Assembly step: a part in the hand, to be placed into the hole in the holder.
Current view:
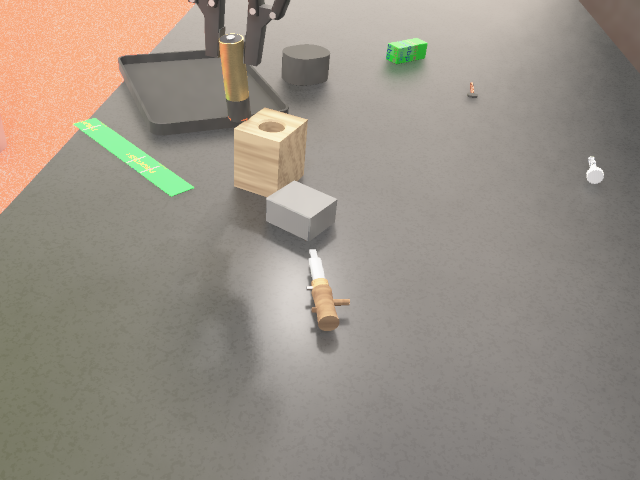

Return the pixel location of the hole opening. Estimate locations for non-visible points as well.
(271, 125)

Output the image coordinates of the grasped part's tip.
(239, 116)

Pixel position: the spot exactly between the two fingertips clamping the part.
(233, 58)

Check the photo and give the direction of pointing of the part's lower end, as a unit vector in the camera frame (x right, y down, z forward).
[0.02, 0.76, 0.65]

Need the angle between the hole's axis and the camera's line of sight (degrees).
64

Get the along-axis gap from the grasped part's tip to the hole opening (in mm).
2.0

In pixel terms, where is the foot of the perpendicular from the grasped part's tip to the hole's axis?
(271, 123)

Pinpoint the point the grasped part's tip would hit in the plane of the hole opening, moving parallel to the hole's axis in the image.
(239, 119)

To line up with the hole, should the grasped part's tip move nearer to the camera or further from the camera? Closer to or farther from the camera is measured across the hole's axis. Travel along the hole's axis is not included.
nearer

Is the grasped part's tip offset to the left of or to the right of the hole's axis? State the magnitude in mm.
25.5 mm left

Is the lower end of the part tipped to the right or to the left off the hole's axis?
right

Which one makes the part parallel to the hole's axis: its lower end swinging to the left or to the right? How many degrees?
6° left

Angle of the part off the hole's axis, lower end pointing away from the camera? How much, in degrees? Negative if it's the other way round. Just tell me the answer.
5
